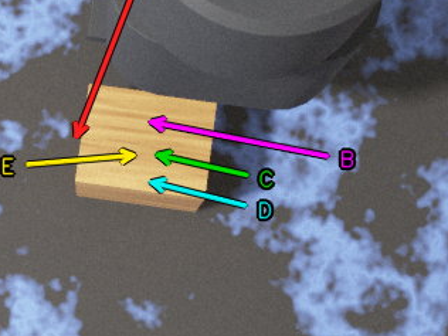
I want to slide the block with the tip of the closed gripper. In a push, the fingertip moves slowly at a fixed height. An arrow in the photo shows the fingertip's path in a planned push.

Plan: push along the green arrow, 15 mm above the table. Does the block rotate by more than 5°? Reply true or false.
false
